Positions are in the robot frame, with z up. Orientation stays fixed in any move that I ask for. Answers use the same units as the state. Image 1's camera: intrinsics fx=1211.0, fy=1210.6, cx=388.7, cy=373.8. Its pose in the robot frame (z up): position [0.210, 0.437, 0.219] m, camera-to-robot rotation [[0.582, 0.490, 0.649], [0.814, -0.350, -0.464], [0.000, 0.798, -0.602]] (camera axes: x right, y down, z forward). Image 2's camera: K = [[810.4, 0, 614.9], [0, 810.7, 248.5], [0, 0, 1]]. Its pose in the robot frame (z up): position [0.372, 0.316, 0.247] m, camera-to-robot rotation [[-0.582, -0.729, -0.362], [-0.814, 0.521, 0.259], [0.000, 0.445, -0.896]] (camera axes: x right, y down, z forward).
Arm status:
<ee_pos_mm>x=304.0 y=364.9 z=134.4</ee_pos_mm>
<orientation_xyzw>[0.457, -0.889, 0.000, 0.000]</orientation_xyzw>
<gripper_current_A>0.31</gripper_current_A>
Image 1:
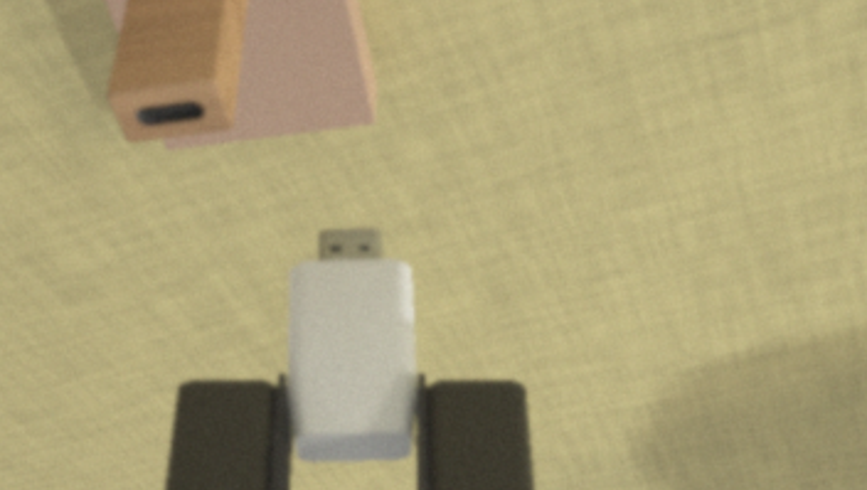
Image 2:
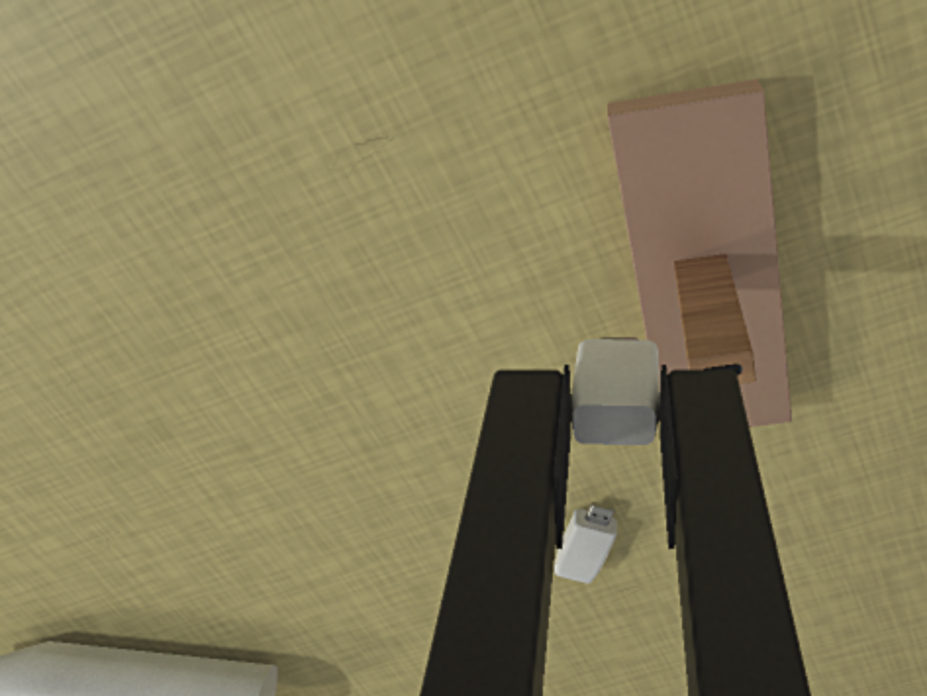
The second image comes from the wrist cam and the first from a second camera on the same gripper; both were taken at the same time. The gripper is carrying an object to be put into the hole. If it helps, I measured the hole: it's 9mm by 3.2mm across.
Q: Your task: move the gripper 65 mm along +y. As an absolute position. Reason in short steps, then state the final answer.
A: Now at x=304.0 y=364.9 z=134.4
Move by x=0.0 y=65.0 z=0.0
x: 304.0 + 0.0 = 304.0
y: 364.9 + 65.0 = 429.9
z: 134.4 + 0.0 = 134.4
Answer: x=304.0 y=429.9 z=134.4
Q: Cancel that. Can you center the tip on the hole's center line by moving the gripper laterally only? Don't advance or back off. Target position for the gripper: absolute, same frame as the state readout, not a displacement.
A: x=280.5 y=354.3 z=134.4
